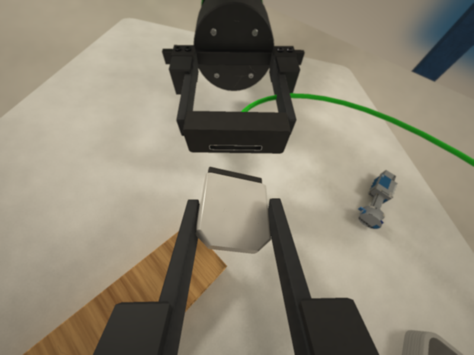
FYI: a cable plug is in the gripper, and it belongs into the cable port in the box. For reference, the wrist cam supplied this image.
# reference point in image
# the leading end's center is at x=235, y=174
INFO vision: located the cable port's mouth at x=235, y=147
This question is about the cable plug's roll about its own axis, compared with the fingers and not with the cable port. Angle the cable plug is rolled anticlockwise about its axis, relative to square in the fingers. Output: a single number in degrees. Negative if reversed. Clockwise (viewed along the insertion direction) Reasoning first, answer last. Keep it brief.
Across its leading end, its midline runs from x=208, y=168 to x=261, y=179
Square in the fingers, that would run from x=208, y=173 to x=263, y=174
So it's rolled about 18° clockwise
So: -18
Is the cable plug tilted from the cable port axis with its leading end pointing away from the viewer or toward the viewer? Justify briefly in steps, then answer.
If it were straight, the cable plug would be seen about 59° from end-on
It's seen about 52° from end-on
Its back end leans 59 - 52 = 7° toward the viewer, so its leading end points away from the viewer
So: away
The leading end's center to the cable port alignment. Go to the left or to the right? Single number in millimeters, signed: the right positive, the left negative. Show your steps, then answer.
Leading end at x=235, y=174, cable port at x=235, y=147
Gap along the axis ≈ 20.0 mm
Pushed straight in, it lands at x=235, y=148
Its miss has a component of 0.2 px to the right
Scale that way ≈ 1.49 px/mm
Offset = 0.2 / 1.49 = 0.1 mm
So: -0.1
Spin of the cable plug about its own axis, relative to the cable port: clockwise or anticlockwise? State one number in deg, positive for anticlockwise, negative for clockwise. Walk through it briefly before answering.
Across its leading end, its midline runs from x=208, y=168 to x=261, y=179
Matched to the cable port, that would run from x=208, y=173 to x=263, y=174
So it's rolled about 17° clockwise
So: -17
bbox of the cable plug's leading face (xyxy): [207, 166, 262, 181]
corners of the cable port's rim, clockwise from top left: x=209, y=145, x=261, y=146, x=261, y=150, x=210, y=149
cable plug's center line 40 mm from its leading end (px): x=233, y=237
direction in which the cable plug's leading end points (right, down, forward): [0.02, -0.81, 0.59]
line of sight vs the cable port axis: 51°
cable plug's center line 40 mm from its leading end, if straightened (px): x=235, y=240
